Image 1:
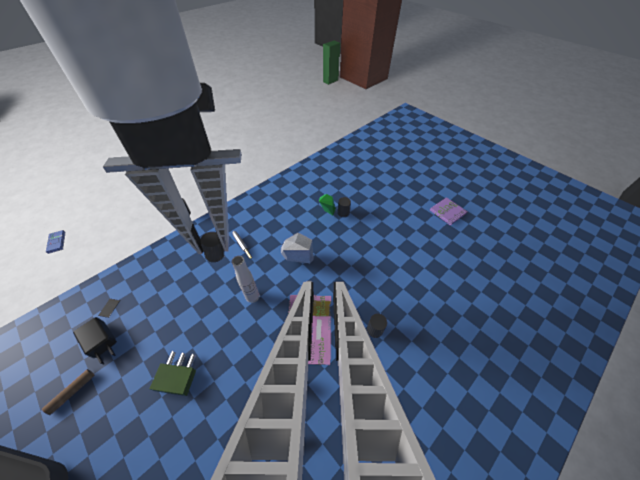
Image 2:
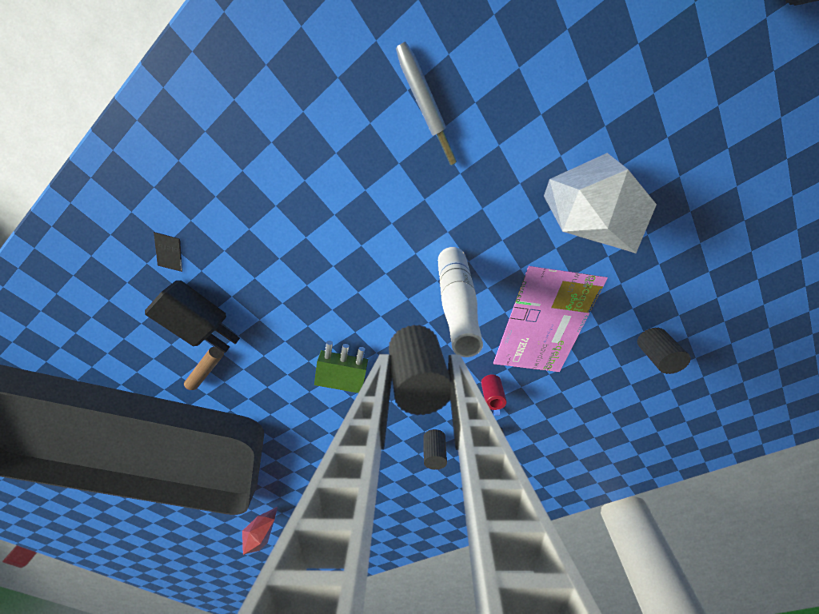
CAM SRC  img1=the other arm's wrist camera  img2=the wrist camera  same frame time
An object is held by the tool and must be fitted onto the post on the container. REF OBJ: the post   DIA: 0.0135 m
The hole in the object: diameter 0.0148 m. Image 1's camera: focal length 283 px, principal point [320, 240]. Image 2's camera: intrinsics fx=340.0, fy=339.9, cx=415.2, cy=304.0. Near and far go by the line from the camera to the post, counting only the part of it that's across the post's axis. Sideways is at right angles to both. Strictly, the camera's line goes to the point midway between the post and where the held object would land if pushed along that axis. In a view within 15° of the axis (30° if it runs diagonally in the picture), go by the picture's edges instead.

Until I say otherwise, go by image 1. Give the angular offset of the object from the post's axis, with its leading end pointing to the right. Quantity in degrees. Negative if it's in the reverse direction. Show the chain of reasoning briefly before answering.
Leading end at [214, 254]
20 mm back along its center line: [212, 243]
If it were straight, that would be at [209, 243]
The difference has a component of 3.0 px to the right
At about 1.04 px/mm, that's 3.0 / 1.04 = 2.9 mm
Its back end leans asin(2.9 / 20) = 8° that way, so its leading end points to the left
=> -8
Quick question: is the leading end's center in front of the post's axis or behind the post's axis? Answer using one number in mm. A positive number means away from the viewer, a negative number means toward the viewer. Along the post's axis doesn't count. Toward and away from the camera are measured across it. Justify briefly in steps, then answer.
Image 1: leading end at [214, 254], post at [237, 260]
Image 2: leading end at [413, 345], post at [467, 345]
Let g be the gap along the axis, d the offset away from image 1's camera, and s the offset to the right in image 1
s ≈ -18.9 mm
In image 1 it looks 15.0 mm out along the axis: 0.59 g + 0.8 d + 0.04 s = 15.0
In image 2 it looks -3.7 mm out along the axis: 0.64 g - 0.75 d - 0.15 s = -3.7
Solving: g = 6.9 mm, d = 14.6 mm
=> 14.6
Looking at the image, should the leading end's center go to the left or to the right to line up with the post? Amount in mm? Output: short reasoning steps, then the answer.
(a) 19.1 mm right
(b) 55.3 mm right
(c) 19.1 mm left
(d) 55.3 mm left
Leading end at [214, 254], post at [237, 260]
Gap along the axis ≈ 6.8 mm
Pushed straight on, it lands at [216, 258]
Its miss has a component of 18.3 px to the left
Scale that way ≈ 0.96 px/mm
Offset = 18.3 / 0.96 = 19.1 mm
=> a
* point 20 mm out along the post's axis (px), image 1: [233, 249]
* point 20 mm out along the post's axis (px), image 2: [473, 379]
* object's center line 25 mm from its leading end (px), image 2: [423, 390]
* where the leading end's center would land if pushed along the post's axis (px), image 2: [413, 335]
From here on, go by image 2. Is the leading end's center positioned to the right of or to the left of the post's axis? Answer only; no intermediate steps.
left
